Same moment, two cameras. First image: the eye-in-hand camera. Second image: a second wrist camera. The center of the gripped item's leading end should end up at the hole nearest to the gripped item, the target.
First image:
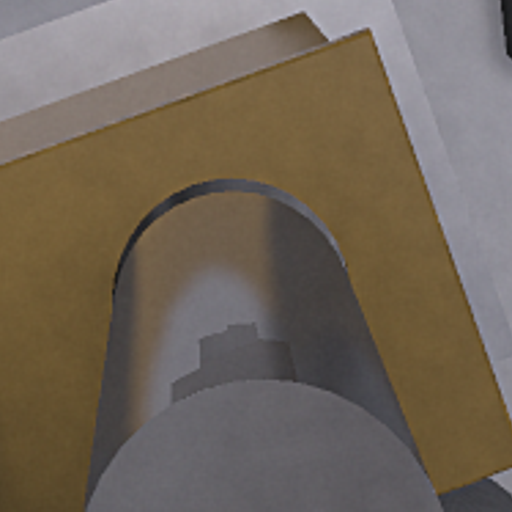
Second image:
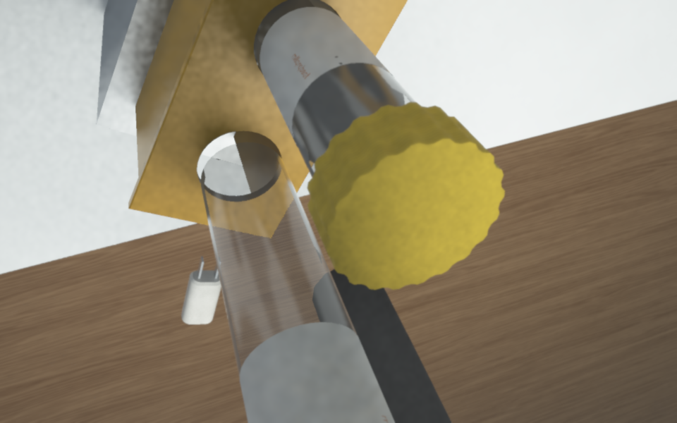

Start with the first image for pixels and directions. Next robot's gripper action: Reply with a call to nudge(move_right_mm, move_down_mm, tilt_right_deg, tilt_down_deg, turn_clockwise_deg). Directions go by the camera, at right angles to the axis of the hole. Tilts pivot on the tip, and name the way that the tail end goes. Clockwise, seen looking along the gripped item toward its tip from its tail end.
nudge(0.0, 0.0, 0, 0, 0)
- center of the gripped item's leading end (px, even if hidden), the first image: (233, 313)
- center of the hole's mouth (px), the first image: (232, 302)
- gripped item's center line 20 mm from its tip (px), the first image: (240, 374)
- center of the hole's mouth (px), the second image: (240, 168)
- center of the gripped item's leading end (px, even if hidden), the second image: (243, 177)
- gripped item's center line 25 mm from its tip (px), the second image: (261, 234)
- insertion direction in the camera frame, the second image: [-0.31, -0.61, 0.73]
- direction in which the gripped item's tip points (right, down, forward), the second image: [-0.31, -0.61, 0.73]
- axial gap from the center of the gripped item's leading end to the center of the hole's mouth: 0.5 cm
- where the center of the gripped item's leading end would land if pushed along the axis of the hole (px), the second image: (240, 168)
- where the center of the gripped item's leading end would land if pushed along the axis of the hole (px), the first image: (231, 302)
